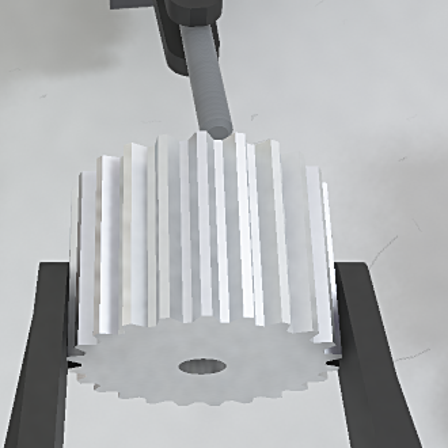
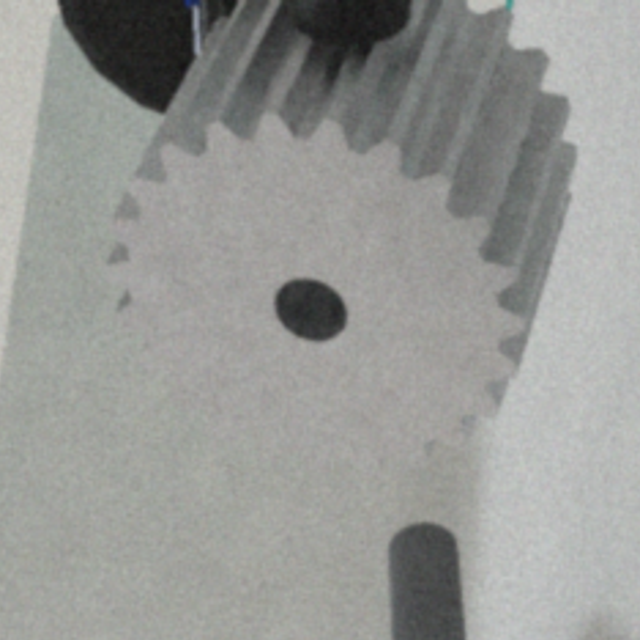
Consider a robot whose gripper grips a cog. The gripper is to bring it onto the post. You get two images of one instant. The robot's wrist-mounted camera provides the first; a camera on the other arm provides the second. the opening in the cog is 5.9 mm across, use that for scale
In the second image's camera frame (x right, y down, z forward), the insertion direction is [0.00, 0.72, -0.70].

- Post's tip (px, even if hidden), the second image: x=422, y=543
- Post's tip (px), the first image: x=217, y=134
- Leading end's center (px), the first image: x=197, y=200
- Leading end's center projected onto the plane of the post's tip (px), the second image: x=311, y=475
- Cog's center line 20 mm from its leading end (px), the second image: x=371, y=165
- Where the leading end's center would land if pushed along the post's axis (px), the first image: x=179, y=96
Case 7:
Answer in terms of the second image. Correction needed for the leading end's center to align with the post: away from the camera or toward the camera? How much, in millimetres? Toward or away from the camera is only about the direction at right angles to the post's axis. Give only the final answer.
Away, 6.4 mm
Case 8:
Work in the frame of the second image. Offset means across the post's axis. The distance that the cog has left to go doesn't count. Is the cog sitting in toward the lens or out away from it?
in
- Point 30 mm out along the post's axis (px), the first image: x=249, y=287
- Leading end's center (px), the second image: x=310, y=310
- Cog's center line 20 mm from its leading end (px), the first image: x=201, y=341
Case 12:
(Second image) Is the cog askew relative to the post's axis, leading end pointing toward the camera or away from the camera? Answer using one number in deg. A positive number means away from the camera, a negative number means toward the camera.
4.6
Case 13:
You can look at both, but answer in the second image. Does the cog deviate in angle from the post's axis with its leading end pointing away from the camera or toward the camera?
Away
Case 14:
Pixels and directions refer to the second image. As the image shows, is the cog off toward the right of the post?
No
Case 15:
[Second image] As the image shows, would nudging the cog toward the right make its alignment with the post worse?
No
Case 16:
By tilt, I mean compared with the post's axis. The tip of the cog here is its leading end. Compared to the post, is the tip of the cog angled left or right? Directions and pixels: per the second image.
Left.
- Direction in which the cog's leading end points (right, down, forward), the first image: [0.01, -0.92, 0.40]
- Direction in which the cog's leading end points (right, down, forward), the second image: [-0.26, 0.75, -0.61]
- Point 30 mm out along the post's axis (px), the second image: x=407, y=314
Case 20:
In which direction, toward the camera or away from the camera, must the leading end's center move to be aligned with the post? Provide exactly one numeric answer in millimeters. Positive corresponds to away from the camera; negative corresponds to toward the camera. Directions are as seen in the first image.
9.1
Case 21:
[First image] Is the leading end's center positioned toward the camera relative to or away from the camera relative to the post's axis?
Toward
